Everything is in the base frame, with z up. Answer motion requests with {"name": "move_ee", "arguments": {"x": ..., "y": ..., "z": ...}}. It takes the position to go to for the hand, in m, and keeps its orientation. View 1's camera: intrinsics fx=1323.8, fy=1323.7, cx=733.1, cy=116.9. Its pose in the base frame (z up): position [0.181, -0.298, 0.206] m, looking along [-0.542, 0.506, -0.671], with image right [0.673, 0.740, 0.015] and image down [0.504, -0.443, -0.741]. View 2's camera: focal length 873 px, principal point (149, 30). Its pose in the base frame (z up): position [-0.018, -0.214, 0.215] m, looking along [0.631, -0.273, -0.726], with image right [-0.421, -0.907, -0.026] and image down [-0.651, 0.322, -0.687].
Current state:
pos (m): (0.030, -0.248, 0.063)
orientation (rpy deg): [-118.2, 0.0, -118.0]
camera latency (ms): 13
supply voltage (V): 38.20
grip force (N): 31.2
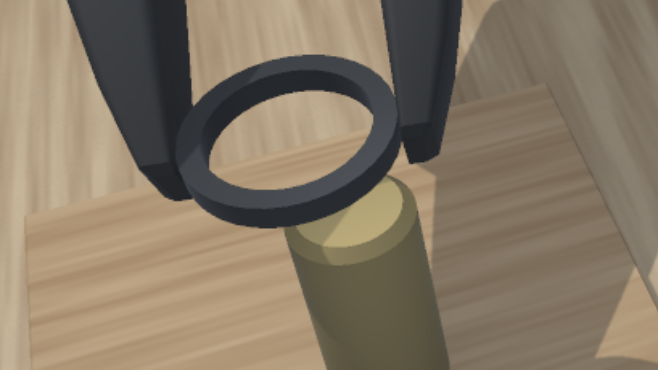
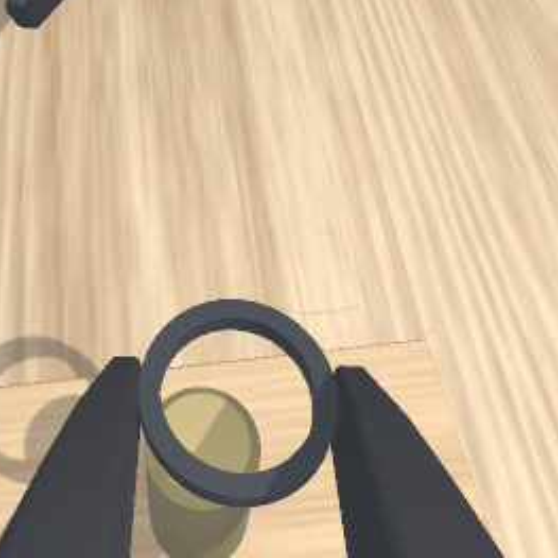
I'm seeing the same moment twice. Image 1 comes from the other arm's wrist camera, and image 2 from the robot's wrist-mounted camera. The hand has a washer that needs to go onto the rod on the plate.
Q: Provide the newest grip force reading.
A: 31.2 N
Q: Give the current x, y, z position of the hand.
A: (0.030, -0.248, 0.063)
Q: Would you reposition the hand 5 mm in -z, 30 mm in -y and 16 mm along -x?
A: {"name": "move_ee", "arguments": {"x": 0.014, "y": -0.278, "z": 0.058}}
